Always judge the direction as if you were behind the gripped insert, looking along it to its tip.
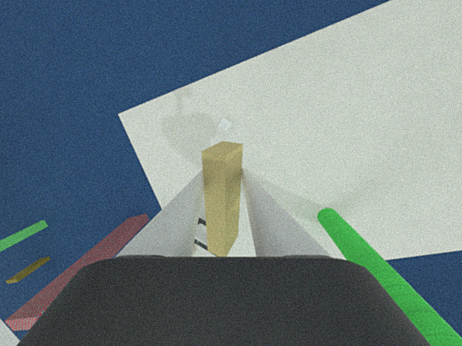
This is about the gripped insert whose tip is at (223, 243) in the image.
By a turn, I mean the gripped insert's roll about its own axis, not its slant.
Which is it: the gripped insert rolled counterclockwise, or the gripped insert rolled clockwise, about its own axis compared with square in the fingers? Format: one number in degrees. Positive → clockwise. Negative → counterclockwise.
28
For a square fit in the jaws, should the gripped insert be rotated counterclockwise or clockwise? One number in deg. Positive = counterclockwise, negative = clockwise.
28
